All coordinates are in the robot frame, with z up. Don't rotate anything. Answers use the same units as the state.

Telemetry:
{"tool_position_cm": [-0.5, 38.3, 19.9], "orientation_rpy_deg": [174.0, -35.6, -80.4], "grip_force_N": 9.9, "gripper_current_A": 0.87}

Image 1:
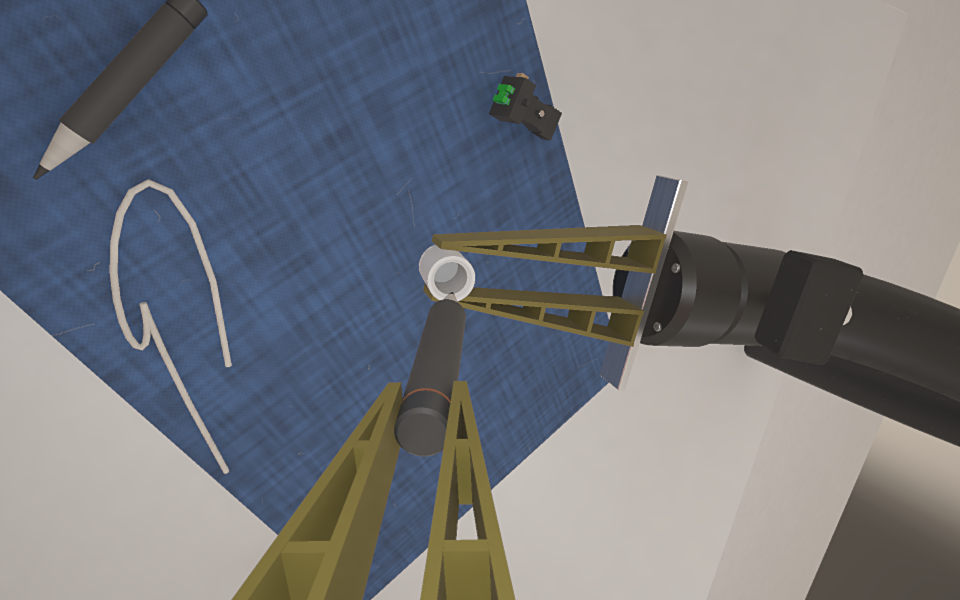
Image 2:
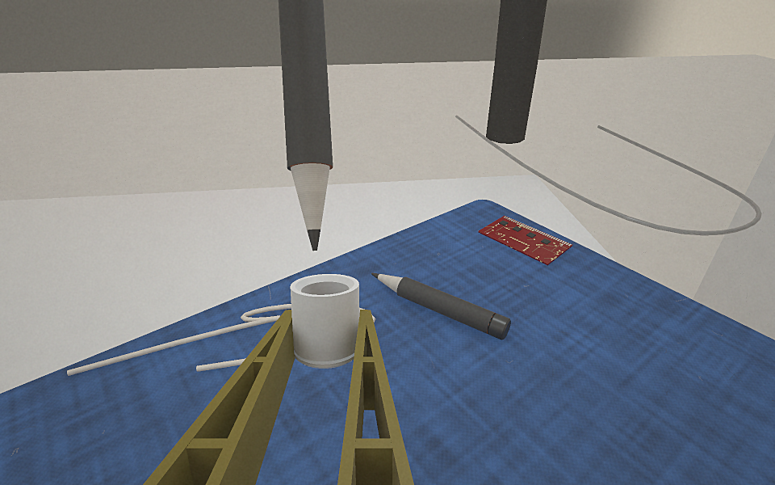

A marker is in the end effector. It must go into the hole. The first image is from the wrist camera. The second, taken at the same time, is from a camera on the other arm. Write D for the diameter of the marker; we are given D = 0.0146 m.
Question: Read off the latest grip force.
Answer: 9.9 N
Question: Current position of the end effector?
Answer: [-0.5, 38.3, 19.9]
